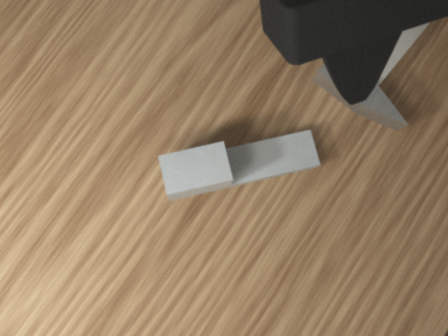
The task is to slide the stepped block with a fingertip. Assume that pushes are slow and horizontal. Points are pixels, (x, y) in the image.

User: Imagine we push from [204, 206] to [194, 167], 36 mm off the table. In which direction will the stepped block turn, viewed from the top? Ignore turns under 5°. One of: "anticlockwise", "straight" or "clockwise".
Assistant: clockwise
